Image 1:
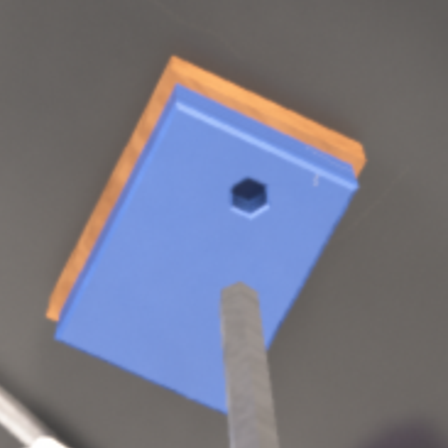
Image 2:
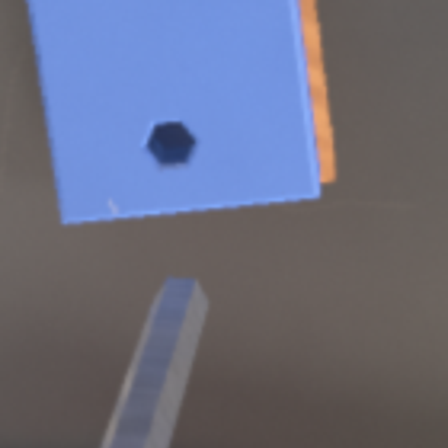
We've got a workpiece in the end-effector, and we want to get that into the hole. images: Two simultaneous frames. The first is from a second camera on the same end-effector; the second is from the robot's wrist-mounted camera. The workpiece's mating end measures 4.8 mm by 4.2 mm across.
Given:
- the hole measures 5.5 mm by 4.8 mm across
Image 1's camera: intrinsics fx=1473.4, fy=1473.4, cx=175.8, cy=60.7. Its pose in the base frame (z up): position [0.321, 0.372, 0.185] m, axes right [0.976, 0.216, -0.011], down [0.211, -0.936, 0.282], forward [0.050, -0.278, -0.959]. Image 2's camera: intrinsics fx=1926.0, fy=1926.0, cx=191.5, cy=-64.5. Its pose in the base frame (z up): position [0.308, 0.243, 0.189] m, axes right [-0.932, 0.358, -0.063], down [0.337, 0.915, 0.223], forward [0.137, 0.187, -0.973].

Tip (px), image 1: (238, 298)
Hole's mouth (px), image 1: (249, 197)
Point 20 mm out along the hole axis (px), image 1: (255, 256)
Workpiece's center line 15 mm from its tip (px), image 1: (245, 369)
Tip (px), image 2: (182, 299)
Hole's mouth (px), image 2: (170, 144)
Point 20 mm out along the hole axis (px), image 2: (155, 212)
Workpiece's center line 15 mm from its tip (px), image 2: (159, 370)
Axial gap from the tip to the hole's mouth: 38 mm
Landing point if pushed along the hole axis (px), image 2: (206, 153)
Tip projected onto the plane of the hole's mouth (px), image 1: (230, 177)
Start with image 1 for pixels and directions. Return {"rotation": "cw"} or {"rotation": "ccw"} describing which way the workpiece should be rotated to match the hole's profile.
{"rotation": "ccw"}
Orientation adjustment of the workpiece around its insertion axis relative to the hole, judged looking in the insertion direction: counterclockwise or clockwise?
counterclockwise
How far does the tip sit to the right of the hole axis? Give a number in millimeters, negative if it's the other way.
-2
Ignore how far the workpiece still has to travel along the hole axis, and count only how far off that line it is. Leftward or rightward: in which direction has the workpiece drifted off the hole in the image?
Leftward
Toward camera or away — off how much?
3 mm toward the camera.
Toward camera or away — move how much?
3 mm away from the camera.
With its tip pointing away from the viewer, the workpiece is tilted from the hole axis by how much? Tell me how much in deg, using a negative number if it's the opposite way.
-3
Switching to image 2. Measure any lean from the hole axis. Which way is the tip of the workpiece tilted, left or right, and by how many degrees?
Right, 3 degrees
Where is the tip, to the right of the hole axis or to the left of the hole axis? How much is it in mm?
4 mm right
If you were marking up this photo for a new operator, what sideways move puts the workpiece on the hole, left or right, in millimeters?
Left, 4 mm
